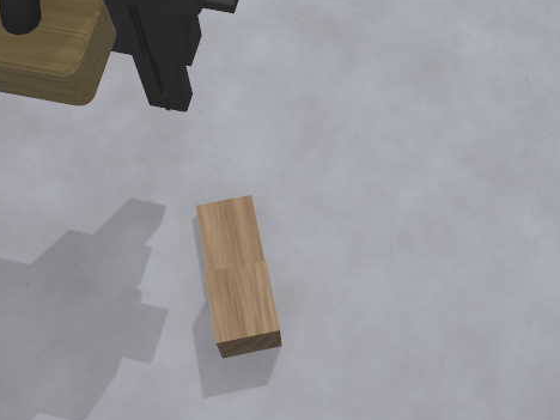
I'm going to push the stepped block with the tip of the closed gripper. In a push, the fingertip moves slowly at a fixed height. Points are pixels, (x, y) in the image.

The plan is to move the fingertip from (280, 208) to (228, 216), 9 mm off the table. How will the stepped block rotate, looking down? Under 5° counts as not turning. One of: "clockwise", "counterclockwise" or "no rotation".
counterclockwise
